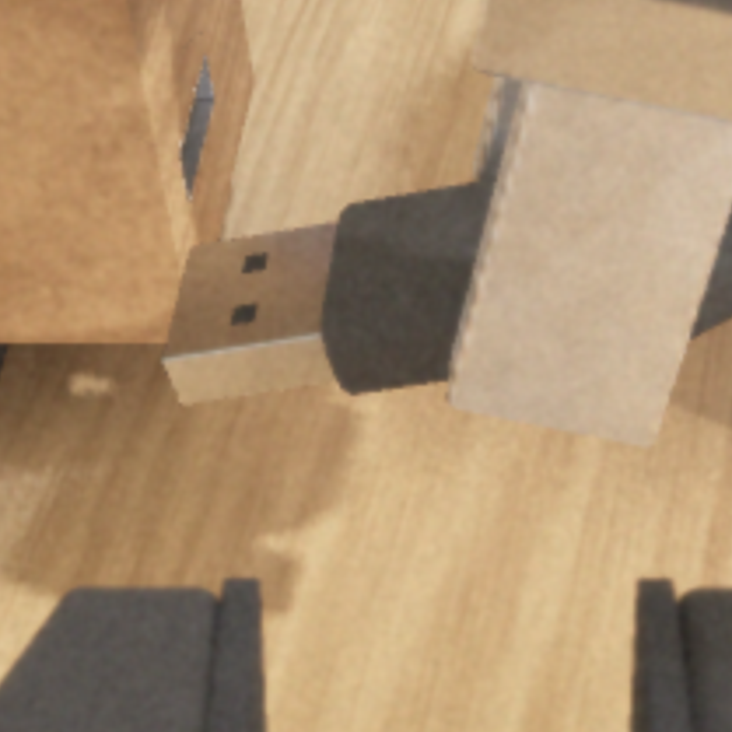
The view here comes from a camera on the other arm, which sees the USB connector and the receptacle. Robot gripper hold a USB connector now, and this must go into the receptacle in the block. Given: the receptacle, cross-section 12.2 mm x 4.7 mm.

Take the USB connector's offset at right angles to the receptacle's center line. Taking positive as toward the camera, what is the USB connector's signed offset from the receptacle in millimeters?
+16.8 mm
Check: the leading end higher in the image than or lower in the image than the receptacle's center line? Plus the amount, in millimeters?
14.6 mm lower
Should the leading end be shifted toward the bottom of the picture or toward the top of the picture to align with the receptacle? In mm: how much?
14.6 mm up
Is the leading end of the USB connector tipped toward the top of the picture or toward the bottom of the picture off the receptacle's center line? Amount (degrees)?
8° down
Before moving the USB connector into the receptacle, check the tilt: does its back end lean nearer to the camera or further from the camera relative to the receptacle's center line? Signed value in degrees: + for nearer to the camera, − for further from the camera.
7
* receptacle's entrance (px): (197, 127)
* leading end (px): (184, 324)
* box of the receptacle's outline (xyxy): [179, 55, 213, 201]
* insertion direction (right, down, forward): [-0.99, 0.03, 0.11]
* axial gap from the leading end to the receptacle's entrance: 2.9 mm
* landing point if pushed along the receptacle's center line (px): (144, 324)
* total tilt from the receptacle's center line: 11°
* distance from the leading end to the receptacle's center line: 22.2 mm
